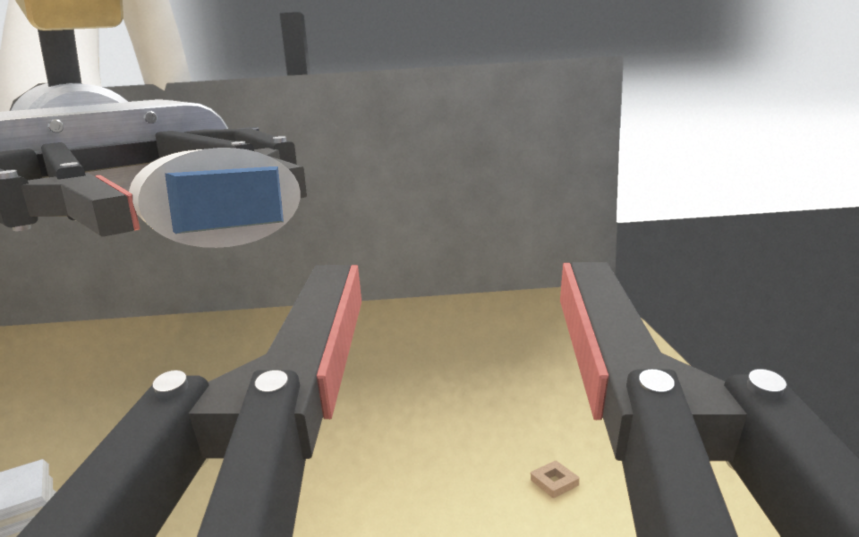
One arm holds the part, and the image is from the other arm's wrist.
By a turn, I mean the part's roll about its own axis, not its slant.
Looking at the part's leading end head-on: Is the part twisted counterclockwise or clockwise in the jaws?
Clockwise
